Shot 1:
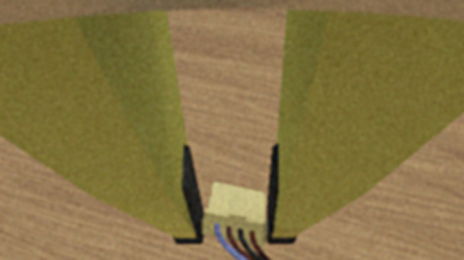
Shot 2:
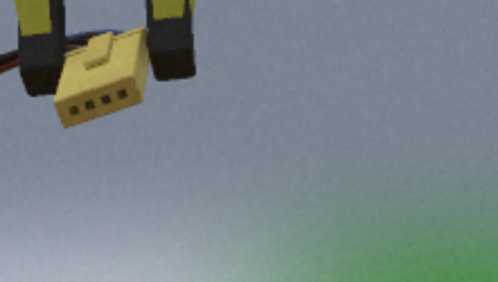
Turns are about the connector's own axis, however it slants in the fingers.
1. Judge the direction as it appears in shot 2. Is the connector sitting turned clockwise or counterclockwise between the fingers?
counterclockwise
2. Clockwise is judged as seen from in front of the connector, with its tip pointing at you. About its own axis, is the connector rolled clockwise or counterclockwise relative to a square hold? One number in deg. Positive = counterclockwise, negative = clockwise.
13
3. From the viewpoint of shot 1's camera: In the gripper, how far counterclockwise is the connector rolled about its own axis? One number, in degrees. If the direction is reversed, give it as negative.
-13
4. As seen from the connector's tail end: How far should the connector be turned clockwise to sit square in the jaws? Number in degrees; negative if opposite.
-13
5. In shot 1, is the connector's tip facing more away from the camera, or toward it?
away
